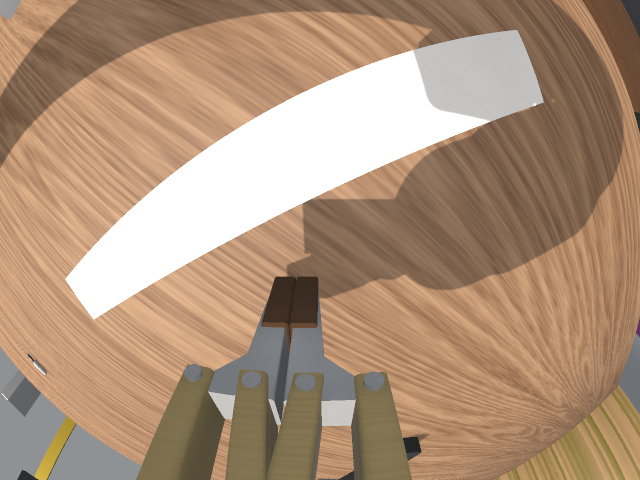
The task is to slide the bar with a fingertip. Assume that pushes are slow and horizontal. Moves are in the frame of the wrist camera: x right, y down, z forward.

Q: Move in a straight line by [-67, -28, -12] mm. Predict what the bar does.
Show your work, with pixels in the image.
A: The push goes from [297, 294] to [137, 223].
In the image, it goes mostly left.
The center of mass is at [229, 188].
The push's line passes below the center of mass.
Pushing left, below the center of mass, turns it clockwise.
Answer: It slides, and turns clockwise by about 15° (seen from above).

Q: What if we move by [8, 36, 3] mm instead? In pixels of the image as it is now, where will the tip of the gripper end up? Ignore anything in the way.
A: [318, 370]

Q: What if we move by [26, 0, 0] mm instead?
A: [362, 293]
